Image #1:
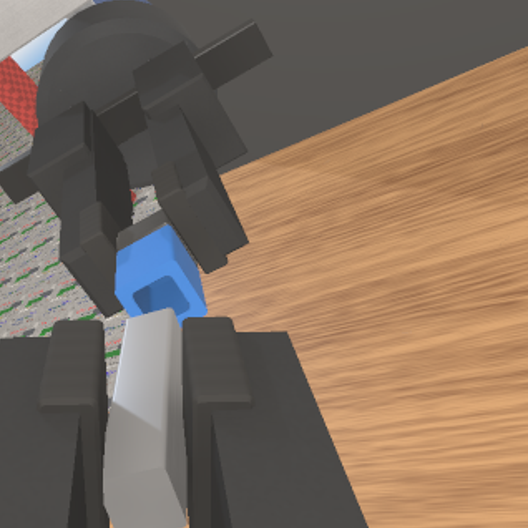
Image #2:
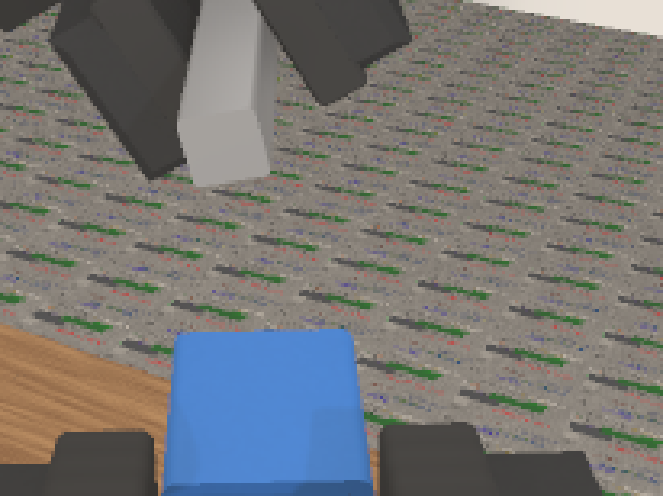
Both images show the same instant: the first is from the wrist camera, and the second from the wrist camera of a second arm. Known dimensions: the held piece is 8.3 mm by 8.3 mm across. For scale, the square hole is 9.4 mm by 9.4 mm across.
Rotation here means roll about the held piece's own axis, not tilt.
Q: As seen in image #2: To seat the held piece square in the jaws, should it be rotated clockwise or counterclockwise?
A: counterclockwise

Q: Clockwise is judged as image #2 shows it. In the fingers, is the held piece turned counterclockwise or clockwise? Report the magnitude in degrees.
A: 18° clockwise

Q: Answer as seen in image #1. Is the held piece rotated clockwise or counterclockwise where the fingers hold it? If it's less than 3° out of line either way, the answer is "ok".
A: counterclockwise
